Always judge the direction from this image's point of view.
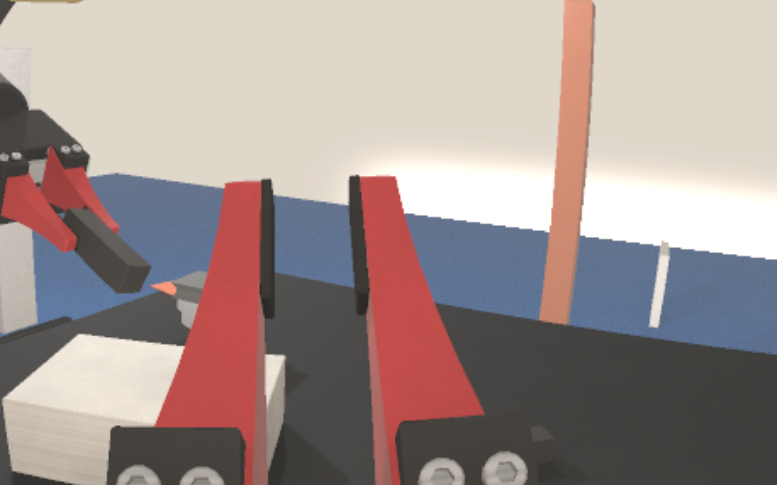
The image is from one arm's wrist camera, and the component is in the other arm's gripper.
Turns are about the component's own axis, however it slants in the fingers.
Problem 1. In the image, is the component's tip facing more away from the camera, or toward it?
toward
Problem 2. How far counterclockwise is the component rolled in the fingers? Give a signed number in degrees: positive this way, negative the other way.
-14
